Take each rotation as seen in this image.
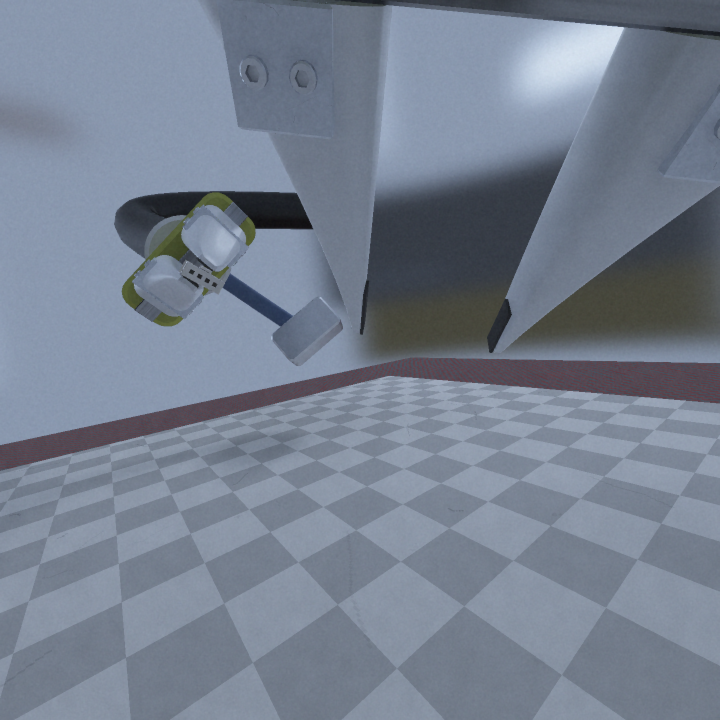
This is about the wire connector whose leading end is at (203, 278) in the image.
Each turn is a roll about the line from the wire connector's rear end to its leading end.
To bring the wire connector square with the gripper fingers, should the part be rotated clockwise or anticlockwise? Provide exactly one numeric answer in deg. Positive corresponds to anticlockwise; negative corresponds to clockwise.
-11

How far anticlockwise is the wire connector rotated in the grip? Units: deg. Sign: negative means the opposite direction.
11
